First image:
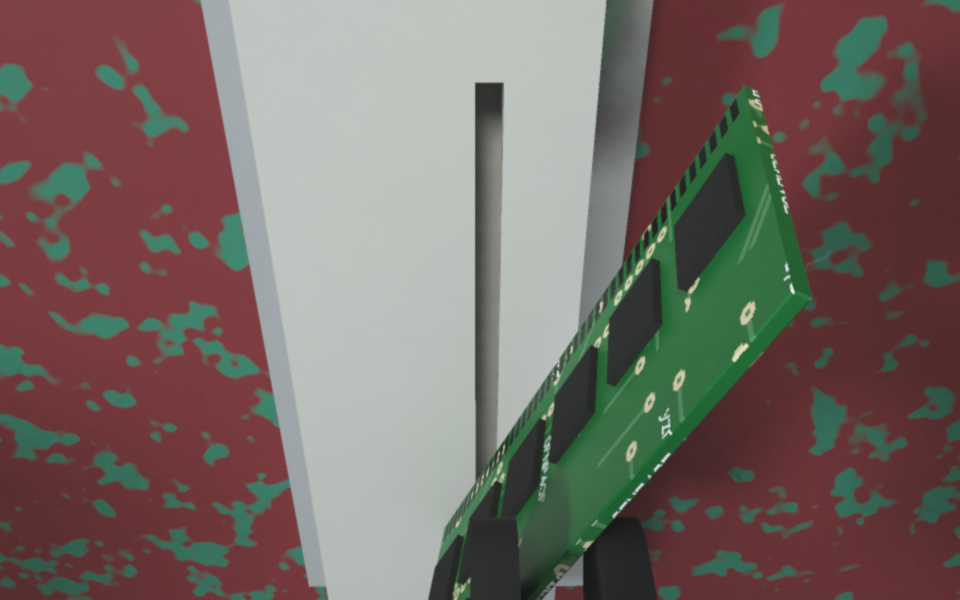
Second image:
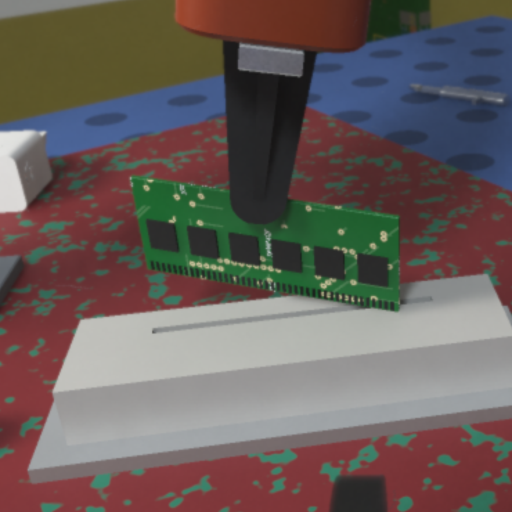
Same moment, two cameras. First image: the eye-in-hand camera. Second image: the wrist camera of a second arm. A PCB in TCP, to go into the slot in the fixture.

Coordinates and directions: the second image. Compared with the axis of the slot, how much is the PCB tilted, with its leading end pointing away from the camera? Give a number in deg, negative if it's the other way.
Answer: 9

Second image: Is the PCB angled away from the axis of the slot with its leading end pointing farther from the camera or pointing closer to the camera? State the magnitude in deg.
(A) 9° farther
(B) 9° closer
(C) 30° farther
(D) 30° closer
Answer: A

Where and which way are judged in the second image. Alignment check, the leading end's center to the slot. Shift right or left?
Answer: right

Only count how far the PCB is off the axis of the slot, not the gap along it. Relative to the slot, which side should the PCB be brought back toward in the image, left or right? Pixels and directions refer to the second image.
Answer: Right

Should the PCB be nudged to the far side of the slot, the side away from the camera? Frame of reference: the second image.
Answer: No

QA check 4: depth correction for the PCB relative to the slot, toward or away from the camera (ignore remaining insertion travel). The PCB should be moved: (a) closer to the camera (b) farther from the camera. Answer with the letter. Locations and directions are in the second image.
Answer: a

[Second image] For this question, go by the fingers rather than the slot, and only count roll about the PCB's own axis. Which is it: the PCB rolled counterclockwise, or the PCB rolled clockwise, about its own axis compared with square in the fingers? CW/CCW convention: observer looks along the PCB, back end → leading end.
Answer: clockwise

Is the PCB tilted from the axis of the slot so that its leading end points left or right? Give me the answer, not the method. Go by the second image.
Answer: left

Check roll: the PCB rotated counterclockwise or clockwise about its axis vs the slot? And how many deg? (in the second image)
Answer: clockwise, 23°

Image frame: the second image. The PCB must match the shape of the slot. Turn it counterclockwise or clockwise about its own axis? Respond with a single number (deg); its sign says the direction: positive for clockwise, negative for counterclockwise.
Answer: -23
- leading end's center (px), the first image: (565, 358)
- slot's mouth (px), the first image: (486, 378)
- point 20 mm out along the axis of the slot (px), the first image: (488, 484)
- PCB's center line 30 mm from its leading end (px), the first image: (547, 546)
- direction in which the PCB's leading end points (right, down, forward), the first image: [0.14, -0.61, 0.78]
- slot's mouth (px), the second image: (295, 314)
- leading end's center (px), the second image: (270, 289)
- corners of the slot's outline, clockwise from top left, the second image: (154, 327), (429, 296), (431, 301), (153, 333)
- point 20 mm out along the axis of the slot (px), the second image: (287, 258)
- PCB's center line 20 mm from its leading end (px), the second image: (265, 237)
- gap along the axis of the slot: 4 mm
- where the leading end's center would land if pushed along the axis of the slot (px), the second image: (272, 301)
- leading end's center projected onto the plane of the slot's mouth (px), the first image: (562, 338)
